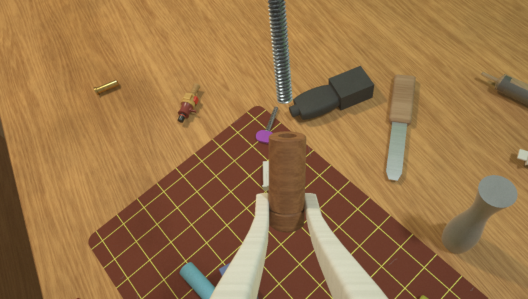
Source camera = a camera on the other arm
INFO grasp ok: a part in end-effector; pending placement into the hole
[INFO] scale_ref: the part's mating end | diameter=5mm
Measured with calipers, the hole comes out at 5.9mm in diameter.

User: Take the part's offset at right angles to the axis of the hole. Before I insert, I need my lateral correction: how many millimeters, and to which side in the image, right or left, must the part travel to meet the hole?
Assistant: 0.9 mm, right
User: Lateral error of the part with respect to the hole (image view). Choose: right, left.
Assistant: Left
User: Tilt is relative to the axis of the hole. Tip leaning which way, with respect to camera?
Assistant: Away from the camera.
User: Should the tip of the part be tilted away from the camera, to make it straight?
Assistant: No
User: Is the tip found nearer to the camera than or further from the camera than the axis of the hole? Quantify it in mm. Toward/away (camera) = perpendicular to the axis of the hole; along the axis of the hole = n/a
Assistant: 1.0 mm further
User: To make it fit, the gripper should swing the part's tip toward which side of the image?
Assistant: Left
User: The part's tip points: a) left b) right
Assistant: b
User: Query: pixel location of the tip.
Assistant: (284, 100)
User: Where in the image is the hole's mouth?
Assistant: (287, 135)
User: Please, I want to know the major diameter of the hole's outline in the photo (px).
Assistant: 19
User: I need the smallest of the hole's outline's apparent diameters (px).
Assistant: 5
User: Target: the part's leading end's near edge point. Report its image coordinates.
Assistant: (284, 104)
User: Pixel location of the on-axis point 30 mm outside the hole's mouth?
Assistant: (288, 35)
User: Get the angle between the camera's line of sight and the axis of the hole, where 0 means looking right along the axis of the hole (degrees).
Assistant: 76
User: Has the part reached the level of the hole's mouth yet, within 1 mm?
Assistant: no
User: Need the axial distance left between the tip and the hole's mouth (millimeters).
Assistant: 10.8
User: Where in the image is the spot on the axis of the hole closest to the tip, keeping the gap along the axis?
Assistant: (287, 101)
